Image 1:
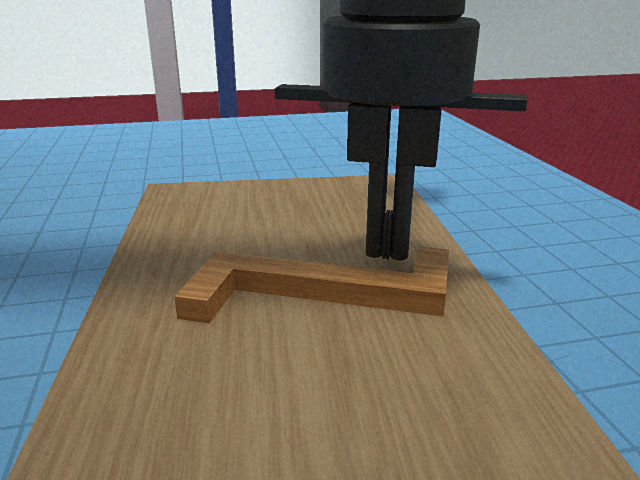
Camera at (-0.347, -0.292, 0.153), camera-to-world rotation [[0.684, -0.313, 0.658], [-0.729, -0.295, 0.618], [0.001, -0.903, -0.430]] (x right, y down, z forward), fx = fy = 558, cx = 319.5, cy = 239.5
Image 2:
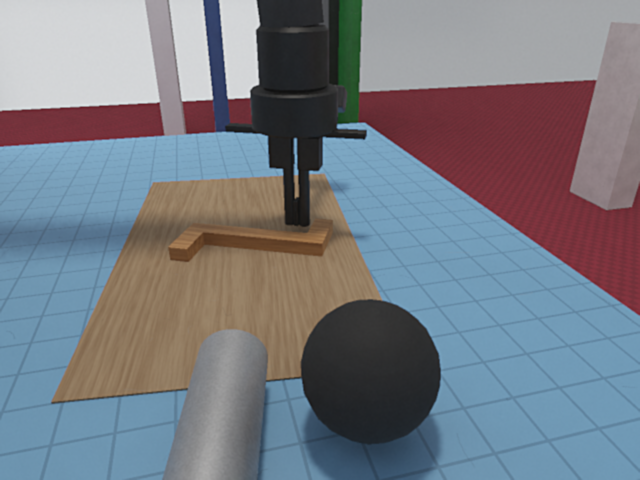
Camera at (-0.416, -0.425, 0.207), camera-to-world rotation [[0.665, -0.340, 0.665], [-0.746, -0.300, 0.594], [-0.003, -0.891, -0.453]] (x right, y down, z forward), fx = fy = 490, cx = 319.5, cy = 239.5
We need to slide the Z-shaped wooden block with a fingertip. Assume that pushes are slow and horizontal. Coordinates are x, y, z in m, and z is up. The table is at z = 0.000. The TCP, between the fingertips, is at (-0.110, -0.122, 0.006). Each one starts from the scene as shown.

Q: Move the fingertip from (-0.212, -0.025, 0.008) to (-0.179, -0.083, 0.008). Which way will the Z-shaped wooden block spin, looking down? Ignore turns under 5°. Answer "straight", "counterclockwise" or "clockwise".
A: straight

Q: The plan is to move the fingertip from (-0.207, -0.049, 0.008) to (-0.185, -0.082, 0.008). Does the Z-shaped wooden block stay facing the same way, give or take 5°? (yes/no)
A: yes

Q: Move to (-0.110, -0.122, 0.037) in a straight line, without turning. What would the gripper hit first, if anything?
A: Nothing

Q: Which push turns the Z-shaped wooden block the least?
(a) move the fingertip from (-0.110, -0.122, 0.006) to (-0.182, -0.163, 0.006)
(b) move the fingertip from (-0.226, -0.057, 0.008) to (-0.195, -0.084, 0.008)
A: (b)

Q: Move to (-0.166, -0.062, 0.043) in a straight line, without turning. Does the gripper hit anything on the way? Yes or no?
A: No

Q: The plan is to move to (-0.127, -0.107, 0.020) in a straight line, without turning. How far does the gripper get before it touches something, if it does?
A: All the way
